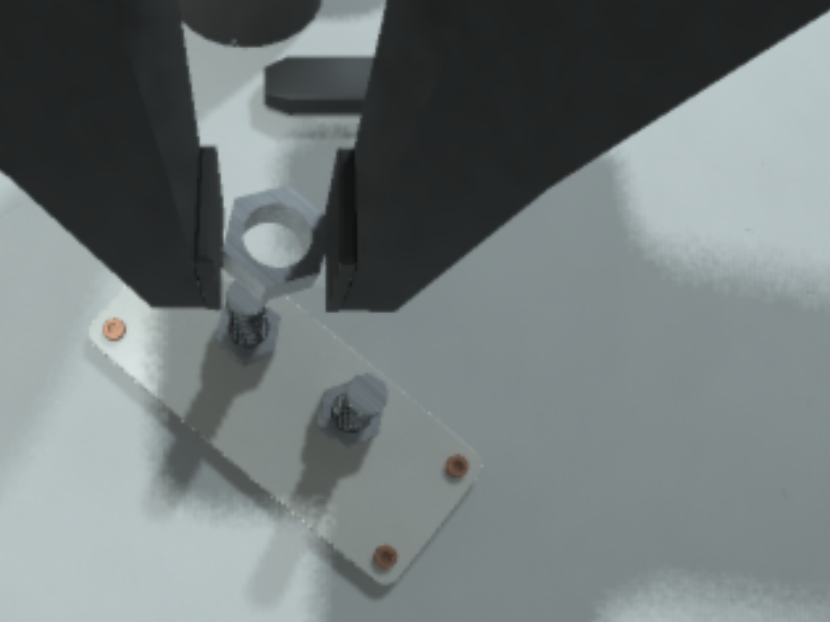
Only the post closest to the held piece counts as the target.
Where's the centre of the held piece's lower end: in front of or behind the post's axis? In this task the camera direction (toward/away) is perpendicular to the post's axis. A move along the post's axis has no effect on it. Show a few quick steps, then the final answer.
Bottom at (270, 252), post at (246, 295)
Gap along the axis ≈ 35.6 mm
Pushed straight on, it lands at (267, 320)
Its miss has a component of 25.1 px toward the viewer
Scale that way ≈ 5.22 px/mm
Offset = 25.1 / 5.22 = 4.8 mm
Answer: In front
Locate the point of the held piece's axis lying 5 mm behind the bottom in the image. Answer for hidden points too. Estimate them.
(275, 239)
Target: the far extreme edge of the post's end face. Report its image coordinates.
(246, 276)
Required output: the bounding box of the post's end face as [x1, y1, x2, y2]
[225, 276, 267, 315]
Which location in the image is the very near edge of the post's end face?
(246, 315)
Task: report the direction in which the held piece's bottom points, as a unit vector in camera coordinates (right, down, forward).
[-0.11, 0.15, 0.98]
